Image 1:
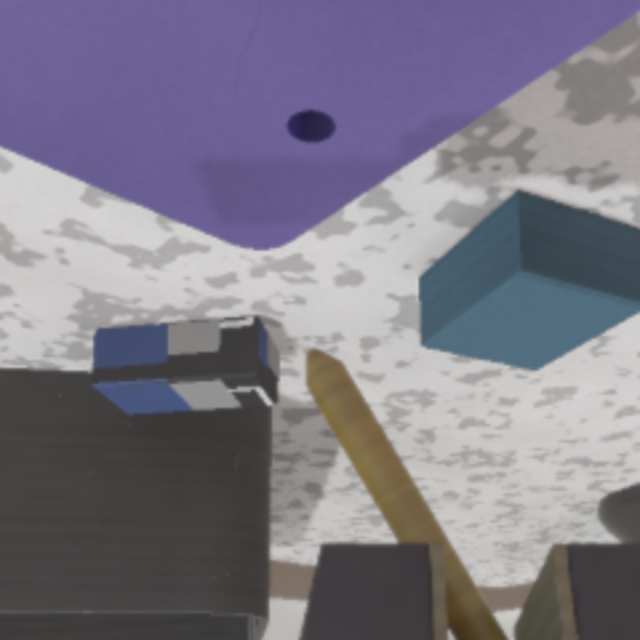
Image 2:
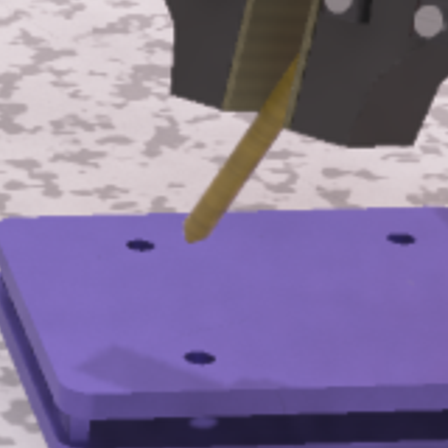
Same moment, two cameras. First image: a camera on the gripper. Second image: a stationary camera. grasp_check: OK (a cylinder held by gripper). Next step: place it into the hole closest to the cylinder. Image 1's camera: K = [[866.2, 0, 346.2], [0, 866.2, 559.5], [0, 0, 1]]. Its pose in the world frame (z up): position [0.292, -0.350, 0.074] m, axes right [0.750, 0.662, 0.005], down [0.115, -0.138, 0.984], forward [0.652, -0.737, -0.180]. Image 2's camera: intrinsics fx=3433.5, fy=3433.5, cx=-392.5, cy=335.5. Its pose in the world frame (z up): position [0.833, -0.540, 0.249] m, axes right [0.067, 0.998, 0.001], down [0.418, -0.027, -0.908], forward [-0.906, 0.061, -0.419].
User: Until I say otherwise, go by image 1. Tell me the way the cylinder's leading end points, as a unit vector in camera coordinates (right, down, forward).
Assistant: [-0.49, -0.86, 0.15]

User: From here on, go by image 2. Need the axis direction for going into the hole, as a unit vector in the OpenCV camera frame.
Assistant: [0.00, 0.91, 0.42]

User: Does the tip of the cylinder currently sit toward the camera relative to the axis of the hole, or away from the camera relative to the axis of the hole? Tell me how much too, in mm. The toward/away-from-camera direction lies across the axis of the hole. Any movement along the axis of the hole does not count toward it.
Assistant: 4.4 mm toward

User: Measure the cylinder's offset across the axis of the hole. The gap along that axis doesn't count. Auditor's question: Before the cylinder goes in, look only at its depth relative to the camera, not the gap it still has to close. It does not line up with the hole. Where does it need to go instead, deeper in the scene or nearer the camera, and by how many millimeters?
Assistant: Deeper in the scene, 4.4 mm

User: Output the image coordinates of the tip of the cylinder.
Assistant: (188, 240)

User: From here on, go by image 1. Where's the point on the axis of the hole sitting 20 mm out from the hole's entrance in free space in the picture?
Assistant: (310, 308)

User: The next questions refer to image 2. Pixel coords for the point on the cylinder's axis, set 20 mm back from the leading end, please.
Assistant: (248, 153)

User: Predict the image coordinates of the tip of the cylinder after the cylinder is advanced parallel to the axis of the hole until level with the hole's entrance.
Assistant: (178, 368)

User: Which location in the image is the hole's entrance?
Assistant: (199, 358)

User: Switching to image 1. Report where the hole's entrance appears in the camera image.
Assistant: (311, 126)

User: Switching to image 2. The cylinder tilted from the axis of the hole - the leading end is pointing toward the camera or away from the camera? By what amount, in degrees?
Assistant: 18° away

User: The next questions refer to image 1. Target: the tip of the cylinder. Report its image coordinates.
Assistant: (311, 351)

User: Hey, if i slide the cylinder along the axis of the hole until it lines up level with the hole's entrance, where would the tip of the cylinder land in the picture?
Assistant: (311, 160)

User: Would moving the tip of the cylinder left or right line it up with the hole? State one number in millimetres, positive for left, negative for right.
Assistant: 0.1

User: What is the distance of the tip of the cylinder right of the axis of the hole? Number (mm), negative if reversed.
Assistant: 0.1
